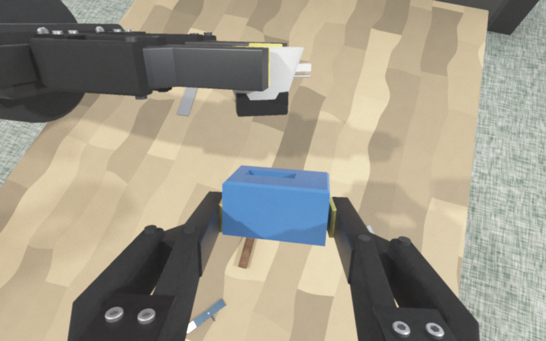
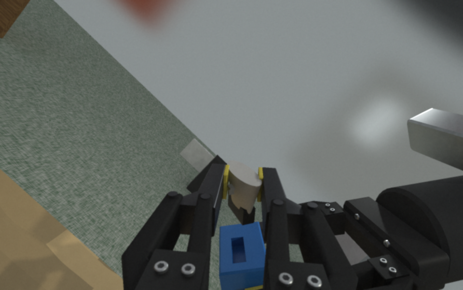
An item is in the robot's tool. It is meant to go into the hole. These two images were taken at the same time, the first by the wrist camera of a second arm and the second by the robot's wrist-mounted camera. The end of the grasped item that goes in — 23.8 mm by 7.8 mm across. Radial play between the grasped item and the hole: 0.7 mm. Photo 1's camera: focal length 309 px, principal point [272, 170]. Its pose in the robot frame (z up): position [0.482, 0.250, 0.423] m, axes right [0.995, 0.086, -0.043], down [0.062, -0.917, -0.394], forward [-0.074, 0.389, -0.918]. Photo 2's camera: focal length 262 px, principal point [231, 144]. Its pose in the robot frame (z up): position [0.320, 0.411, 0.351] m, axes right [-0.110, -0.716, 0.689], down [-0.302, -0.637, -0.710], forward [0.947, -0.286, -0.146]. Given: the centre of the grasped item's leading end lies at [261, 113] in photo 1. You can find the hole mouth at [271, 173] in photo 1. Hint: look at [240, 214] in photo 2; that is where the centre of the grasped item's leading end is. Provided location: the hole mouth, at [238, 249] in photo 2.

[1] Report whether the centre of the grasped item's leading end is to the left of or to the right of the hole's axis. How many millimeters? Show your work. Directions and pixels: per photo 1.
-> Leading end at [261, 113], hole at [271, 173]
Gap along the axis ≈ 30.8 mm
Pushed straight in, it lands at [259, 175]
Its miss has a component of 11.2 px left
Scale that way ≈ 1.97 px/mm
Offset = 11.2 / 1.97 = 5.7 mm
So: left, 5.7 mm

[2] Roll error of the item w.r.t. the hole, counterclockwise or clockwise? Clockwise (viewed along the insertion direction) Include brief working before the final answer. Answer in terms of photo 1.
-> Across its leading end, its midline runs from [237, 114] to [284, 112]
Matched to the hole, that would run from [238, 112] to [285, 115]
So it's rolled about 20° counterclockwise
So: counterclockwise

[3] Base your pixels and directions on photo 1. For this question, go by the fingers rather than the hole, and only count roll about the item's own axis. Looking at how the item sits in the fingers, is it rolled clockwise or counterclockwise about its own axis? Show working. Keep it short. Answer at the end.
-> Across its leading end, its midline runs from [237, 114] to [284, 112]
Square in the fingers, that would run from [239, 111] to [284, 115]
So it's rolled about 26° counterclockwise
So: counterclockwise

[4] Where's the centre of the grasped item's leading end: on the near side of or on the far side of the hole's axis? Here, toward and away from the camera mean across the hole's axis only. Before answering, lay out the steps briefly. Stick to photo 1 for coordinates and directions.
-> Photo 1: leading end at [261, 113], hole at [271, 173]
Photo 2: leading end at [240, 214], hole at [238, 249]
Let g be the gap along the axis, d the offset away from photo 1's camera, and s the offset to the right in photo 1
s ≈ -5.7 mm
In photo 1 it looks 28.4 mm out along the axis: 0.96 g + 0.29 d + 0.01 s = 28.4
In photo 2 it looks 4.4 mm across the axis (right is positive): -0.99 d - 0.14 s = 4.4
Solving: g = 30.7 mm, d = -3.6 mm
So: near side

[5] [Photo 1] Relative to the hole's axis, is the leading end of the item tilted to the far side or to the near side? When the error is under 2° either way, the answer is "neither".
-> far side

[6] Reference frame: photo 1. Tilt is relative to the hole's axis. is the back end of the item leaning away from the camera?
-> no

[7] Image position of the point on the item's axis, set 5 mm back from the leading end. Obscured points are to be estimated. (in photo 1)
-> [261, 103]

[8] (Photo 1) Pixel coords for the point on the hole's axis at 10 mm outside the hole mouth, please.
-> [271, 155]

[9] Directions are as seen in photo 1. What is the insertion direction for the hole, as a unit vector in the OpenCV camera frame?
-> [-0.04, 0.96, 0.28]

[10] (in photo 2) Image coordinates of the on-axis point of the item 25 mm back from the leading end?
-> [242, 178]

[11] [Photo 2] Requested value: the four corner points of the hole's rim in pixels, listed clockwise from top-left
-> [230, 238], [243, 236], [246, 261], [232, 263]

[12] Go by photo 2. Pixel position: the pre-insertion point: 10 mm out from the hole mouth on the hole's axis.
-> [236, 237]

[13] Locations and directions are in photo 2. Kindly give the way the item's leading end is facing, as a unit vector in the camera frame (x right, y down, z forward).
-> [-0.05, 0.95, 0.31]

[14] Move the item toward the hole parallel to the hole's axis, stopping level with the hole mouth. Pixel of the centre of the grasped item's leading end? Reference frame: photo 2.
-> [245, 253]

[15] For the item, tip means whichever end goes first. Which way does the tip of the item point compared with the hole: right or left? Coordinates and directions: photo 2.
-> Left

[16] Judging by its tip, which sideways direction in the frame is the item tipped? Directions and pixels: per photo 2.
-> Left

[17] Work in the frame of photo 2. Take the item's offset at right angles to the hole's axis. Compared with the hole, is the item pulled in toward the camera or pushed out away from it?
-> Pulled in

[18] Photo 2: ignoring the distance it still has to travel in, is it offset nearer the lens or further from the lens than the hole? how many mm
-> nearer the lens, 5.1 mm
